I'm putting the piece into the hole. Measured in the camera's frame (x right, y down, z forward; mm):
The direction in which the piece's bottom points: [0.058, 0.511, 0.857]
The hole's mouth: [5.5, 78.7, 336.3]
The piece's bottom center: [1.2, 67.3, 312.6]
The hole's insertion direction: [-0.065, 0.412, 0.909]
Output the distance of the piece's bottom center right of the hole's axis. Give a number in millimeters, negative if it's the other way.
-6.0
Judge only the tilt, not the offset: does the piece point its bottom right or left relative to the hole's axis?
right
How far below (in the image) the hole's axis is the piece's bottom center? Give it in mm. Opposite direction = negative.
-0.6
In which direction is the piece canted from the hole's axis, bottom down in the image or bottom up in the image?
down
